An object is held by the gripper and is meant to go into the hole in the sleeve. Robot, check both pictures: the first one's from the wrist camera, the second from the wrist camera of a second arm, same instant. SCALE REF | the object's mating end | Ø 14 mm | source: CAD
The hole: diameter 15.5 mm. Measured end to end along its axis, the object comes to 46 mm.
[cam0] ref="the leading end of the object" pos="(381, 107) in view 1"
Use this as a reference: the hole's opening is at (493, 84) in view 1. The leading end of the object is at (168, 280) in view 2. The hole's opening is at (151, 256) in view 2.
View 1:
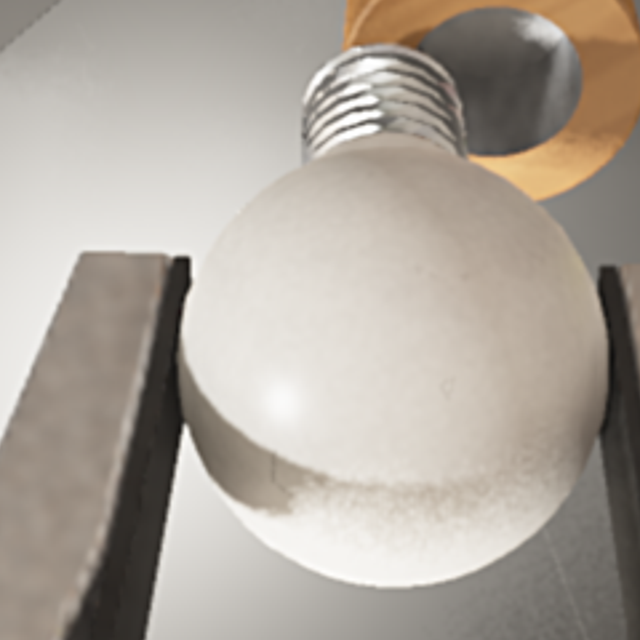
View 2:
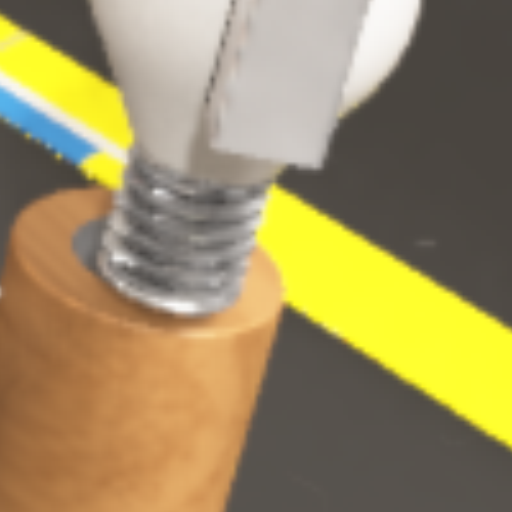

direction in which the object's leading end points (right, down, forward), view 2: [-0.27, 0.88, 0.39]
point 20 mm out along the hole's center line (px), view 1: (505, 220)
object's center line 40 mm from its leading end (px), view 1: (396, 452)
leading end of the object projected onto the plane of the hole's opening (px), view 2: (160, 310)
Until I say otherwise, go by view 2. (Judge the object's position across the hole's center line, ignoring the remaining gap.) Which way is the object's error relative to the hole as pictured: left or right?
Right
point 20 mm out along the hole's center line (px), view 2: (198, 73)
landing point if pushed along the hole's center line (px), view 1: (382, 87)
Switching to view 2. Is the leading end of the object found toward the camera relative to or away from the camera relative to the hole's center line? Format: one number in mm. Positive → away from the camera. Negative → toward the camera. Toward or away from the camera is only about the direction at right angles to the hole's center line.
-9.5
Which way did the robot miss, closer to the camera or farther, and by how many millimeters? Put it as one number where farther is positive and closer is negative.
-9.5 mm
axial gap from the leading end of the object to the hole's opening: 3.3 mm
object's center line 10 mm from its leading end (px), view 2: (195, 185)
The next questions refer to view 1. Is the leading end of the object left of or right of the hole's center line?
left
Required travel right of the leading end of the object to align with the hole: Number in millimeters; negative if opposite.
+9.8
